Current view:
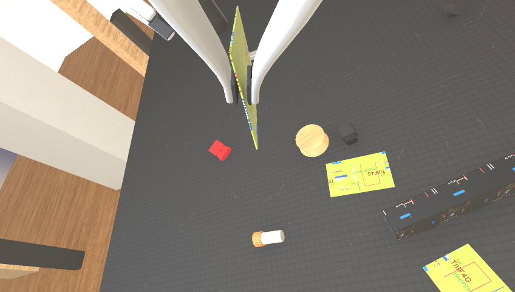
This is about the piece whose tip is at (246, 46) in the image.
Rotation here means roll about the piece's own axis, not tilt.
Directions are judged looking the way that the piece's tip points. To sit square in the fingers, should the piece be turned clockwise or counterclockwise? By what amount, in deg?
clockwise, 14 degrees
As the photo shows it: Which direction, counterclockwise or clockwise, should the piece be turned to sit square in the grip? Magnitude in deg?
clockwise, 14 degrees
